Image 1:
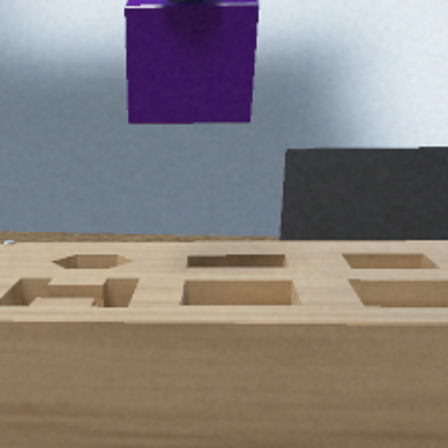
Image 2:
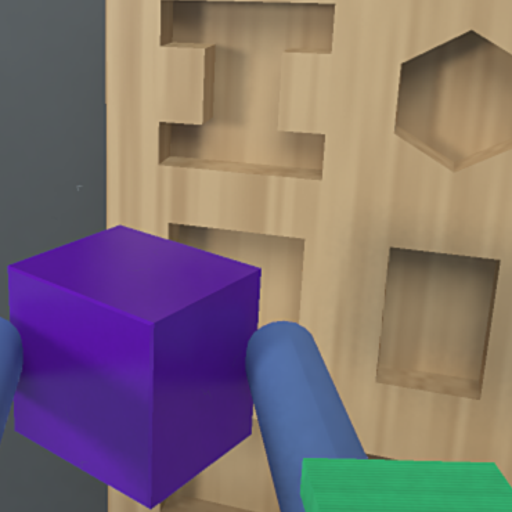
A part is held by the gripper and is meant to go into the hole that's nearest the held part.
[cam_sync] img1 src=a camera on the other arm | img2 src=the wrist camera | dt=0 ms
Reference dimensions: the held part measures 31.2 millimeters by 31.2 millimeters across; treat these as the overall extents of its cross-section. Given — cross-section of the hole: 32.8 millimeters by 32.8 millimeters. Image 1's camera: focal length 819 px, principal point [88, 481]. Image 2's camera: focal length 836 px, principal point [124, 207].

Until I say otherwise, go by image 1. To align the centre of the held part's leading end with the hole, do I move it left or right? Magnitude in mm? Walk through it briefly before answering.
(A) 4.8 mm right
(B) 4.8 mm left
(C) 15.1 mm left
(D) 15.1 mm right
Leading end at [191, 98], hole at [239, 291]
Gap along the axis ≈ 51.2 mm
Pushed straight in, it lands at [187, 289]
Its miss has a component of 52.1 px left
Scale that way ≈ 3.44 px/mm
Offset = 52.1 / 3.44 = 15.1 mm
So: D

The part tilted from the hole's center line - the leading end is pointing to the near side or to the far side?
far side

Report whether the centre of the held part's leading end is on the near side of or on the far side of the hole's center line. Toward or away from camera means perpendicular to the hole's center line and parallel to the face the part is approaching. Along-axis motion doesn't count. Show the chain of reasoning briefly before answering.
Image 1: leading end at [191, 98], hole at [239, 291]
Image 2: leading end at [184, 325], hole at [231, 294]
Let g be the gap along the axis, d the offset away from image 1's camera, and s the offset to the right in image 1
s ≈ -15.1 mm
In image 1 it looks 50.5 mm out along the axis: 0.98 g + 0.22 d + 0.01 s = 50.5
In image 2 it looks -4.2 mm across the axis (right is positive): 0.89 d + 0.45 s = -4.2
Solving: g = 51.0 mm, d = 2.9 mm
So: far side
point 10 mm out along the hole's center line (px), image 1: [241, 256]
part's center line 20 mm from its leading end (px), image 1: [193, 17]
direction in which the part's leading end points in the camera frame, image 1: [0.07, 0.68, 0.73]
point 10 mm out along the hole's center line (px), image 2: [221, 310]
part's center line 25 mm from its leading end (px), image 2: [87, 377]
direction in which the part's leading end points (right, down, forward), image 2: [0.67, -0.23, 0.70]
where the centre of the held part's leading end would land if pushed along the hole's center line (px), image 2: [246, 237]

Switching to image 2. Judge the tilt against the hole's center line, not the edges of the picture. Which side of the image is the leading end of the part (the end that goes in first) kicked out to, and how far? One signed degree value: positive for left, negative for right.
-22°

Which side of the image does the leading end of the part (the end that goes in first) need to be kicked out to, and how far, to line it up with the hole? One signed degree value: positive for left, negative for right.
22°
